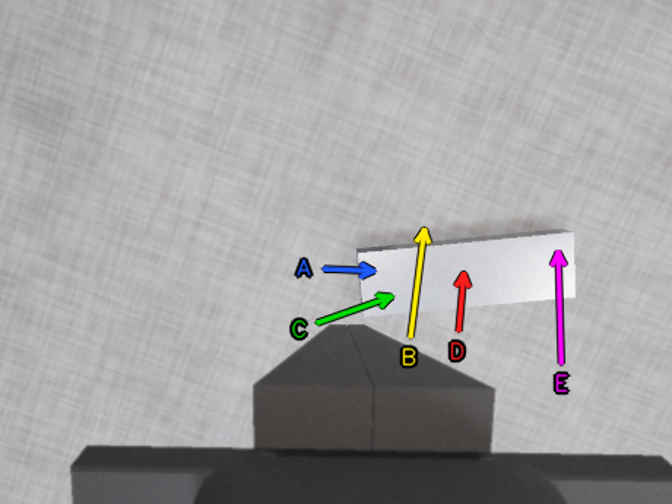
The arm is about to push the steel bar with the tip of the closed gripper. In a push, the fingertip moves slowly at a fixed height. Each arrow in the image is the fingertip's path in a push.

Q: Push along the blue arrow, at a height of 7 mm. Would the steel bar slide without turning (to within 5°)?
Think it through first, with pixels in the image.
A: The push goes from (324, 268) to (373, 270).
In the image, it goes mostly right.
The center of mass is at (463, 272).
The push's line passes through the center of mass.
Pushing right, through the center of mass, slides it with almost no turn.
Answer: Yes
